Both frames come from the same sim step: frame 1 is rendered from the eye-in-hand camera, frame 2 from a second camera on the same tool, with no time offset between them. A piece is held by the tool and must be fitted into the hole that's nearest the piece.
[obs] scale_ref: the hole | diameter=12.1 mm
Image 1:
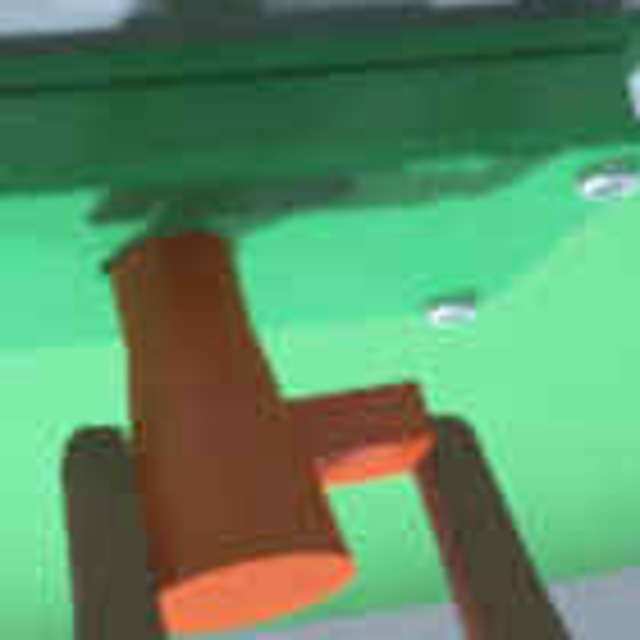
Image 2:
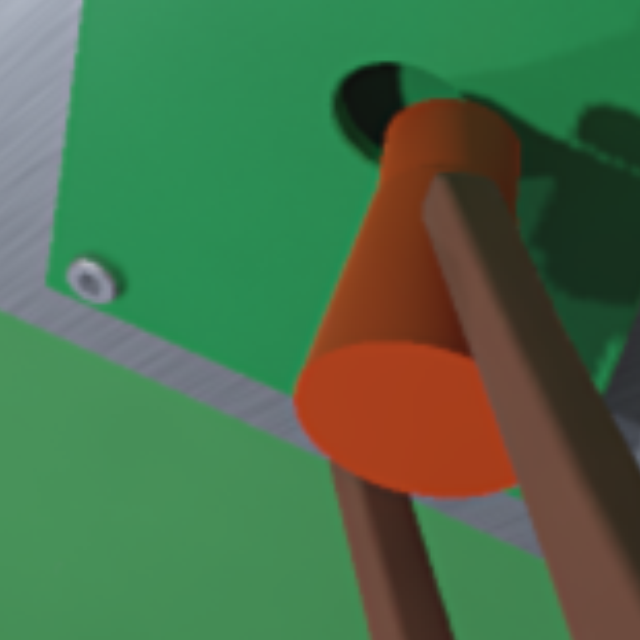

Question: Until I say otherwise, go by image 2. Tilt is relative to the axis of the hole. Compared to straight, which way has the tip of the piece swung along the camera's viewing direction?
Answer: Toward the camera

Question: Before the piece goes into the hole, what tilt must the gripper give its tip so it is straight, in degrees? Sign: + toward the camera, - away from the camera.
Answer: -2°

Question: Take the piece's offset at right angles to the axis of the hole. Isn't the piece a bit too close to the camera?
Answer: Yes

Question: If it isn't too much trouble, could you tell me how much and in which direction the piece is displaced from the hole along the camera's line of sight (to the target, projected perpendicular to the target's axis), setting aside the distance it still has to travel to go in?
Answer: 1.5 mm toward the camera

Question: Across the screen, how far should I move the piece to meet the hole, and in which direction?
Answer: 4.2 mm to the left

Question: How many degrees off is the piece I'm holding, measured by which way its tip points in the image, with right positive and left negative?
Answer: -12°

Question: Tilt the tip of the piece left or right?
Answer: Right

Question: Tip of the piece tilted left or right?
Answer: Left
